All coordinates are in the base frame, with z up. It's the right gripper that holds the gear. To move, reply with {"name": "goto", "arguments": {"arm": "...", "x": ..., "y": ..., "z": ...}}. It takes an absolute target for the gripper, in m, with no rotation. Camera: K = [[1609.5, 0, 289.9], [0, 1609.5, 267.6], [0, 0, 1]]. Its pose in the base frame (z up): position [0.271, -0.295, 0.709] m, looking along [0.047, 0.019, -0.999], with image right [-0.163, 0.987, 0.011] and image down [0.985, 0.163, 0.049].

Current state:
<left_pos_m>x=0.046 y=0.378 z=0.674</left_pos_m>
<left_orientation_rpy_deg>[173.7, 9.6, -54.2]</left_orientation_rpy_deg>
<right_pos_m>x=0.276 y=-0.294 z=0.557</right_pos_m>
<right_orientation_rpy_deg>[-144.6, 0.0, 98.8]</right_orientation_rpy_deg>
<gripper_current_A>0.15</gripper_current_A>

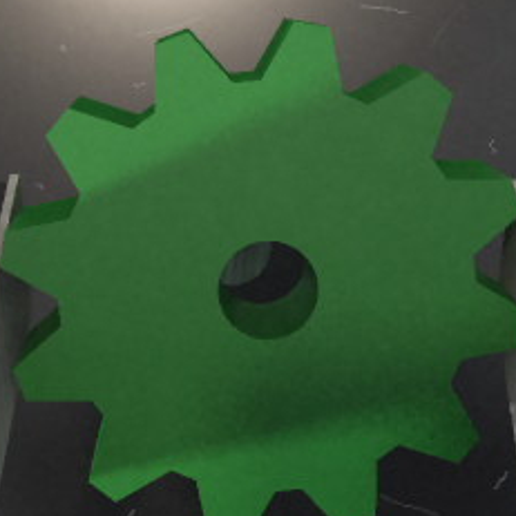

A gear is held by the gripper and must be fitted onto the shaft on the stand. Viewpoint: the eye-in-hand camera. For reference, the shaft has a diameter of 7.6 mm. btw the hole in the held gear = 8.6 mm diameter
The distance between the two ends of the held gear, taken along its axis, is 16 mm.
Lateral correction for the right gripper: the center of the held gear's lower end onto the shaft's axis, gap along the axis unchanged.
{"name": "goto", "arguments": {"arm": "right", "x": 0.275, "y": -0.297, "z": 0.557}}
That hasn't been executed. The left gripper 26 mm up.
{"name": "goto", "arguments": {"arm": "left", "x": 0.046, "y": 0.378, "z": 0.700}}
